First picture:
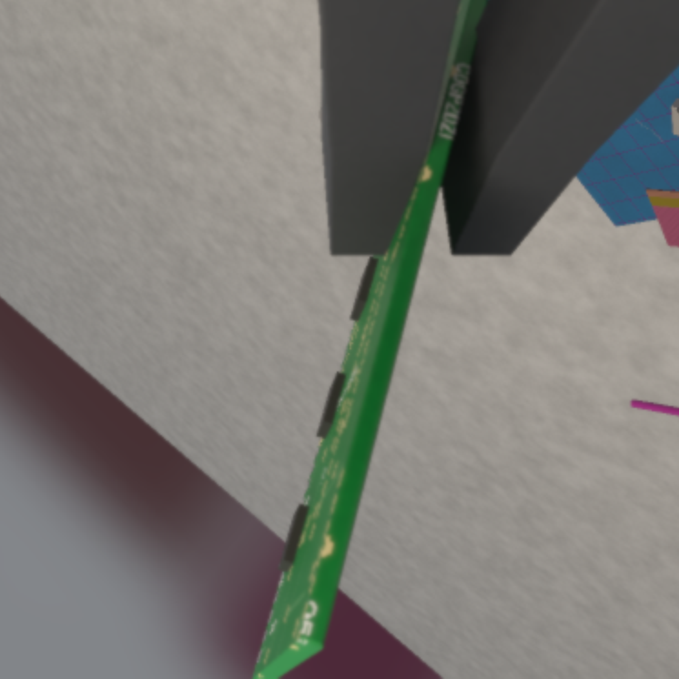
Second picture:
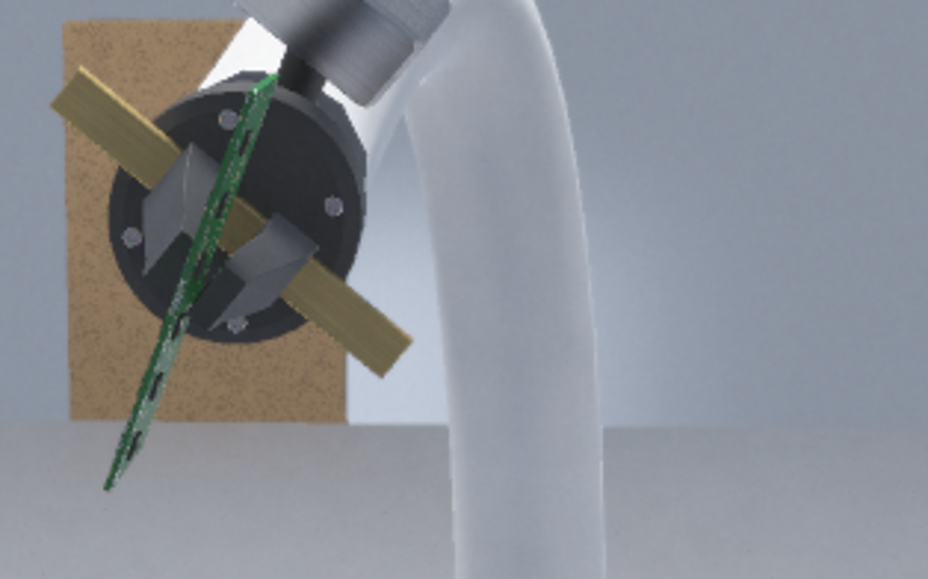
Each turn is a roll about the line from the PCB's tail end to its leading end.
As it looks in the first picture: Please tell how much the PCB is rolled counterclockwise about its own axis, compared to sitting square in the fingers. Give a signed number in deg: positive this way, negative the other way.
-19

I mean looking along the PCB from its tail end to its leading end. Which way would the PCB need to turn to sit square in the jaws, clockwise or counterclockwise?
counterclockwise
